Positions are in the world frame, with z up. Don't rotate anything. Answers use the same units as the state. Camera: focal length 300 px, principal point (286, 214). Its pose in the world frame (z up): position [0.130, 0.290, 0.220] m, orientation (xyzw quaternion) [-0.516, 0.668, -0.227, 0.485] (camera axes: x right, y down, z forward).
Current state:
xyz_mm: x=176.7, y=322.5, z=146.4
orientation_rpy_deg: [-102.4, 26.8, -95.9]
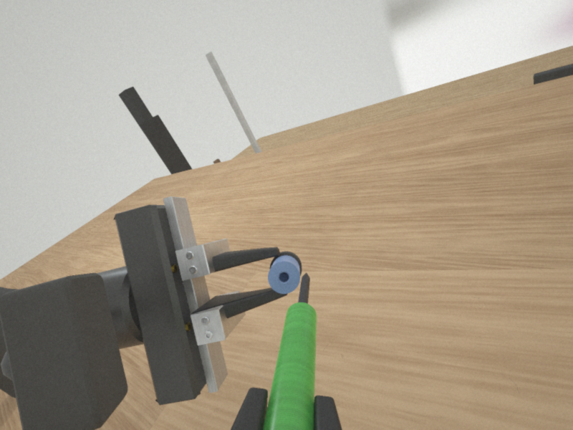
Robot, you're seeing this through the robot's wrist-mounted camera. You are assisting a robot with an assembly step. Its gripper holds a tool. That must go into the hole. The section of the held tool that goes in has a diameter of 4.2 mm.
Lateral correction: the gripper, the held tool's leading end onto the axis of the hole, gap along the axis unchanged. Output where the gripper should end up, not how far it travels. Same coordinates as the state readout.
x=175.9, y=333.9, z=149.2
